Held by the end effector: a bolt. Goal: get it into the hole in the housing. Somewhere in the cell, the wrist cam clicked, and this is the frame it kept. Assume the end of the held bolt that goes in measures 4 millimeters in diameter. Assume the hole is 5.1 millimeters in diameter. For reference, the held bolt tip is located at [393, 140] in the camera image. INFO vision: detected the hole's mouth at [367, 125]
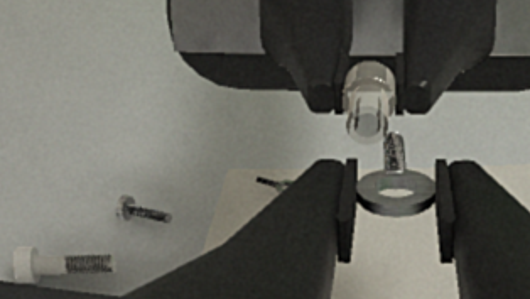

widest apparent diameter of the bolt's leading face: 21 px
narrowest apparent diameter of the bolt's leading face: 19 px
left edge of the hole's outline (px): [353, 125]
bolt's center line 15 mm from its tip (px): [395, 175]
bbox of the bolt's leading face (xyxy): [383, 131, 403, 149]
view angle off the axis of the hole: 22 deg
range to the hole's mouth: 14.9 cm
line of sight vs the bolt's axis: 25 deg
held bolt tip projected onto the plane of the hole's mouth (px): [393, 138]
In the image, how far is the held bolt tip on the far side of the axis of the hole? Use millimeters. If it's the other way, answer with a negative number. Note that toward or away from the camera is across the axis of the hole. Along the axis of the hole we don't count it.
3
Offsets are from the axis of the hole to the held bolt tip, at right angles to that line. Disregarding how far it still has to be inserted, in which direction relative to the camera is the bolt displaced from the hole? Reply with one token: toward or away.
away
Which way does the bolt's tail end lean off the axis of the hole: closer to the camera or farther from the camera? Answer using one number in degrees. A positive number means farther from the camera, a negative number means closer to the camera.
1
